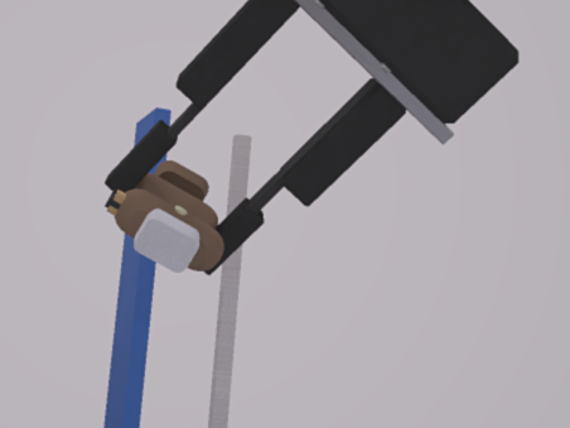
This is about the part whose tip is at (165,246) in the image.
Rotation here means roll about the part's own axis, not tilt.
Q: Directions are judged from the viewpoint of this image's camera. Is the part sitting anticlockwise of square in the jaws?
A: yes
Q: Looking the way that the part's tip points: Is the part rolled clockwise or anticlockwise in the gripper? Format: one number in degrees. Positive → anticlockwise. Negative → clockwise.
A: -13
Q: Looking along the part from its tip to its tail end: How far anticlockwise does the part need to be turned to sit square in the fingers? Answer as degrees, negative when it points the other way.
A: -13
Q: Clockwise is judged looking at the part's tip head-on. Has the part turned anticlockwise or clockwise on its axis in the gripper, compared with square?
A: anticlockwise
